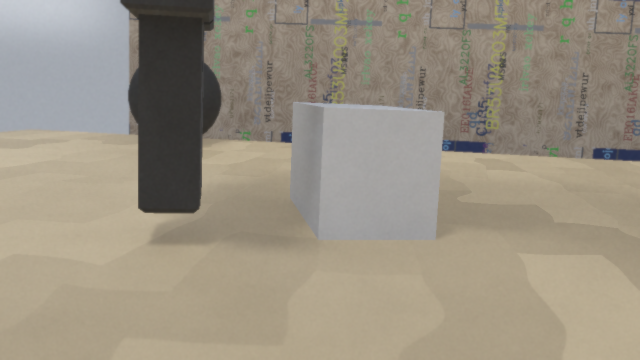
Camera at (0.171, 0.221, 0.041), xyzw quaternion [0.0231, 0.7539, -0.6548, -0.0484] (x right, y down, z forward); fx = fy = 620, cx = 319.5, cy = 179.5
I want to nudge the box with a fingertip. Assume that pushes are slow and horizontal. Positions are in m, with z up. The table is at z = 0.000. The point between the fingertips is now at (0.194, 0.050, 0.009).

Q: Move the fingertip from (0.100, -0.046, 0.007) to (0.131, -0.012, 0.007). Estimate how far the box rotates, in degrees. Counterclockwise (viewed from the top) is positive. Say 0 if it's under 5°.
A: 19
